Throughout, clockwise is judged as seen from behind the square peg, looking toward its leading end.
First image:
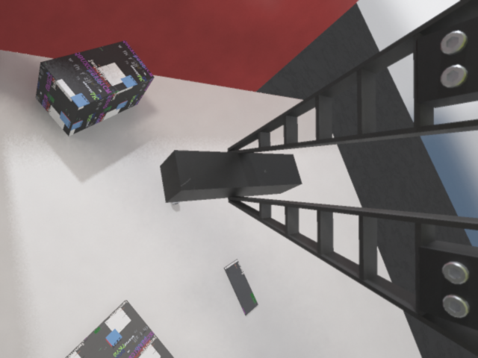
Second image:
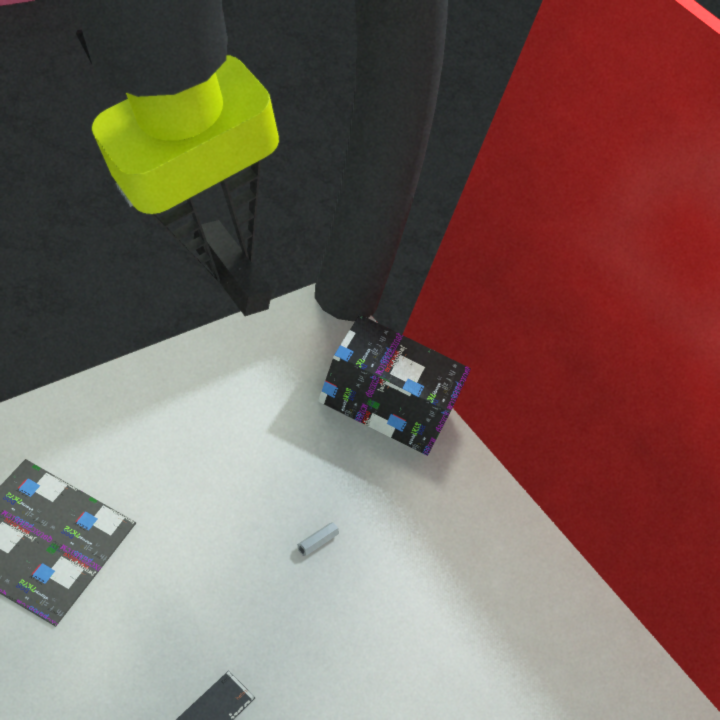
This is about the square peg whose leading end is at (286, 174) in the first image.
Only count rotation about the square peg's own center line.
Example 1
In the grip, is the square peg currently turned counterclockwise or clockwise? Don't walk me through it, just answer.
Counterclockwise

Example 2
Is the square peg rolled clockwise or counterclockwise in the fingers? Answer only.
Counterclockwise
